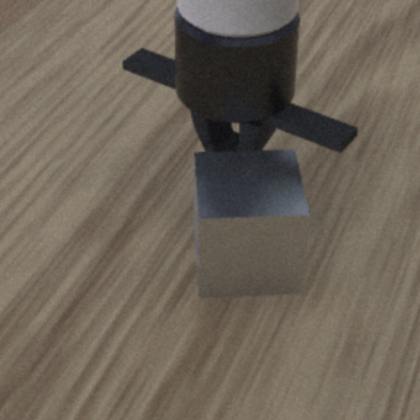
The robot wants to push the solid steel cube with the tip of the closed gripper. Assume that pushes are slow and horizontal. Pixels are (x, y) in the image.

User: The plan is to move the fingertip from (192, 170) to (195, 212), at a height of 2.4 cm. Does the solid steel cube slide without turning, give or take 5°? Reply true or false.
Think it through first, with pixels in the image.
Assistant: In the image, it goes mostly down.
The center of mass is at (247, 222).
The push's line passes left of the center of mass.
Pushing down, left of the center of mass, turns it counterclockwise.
Answer: false
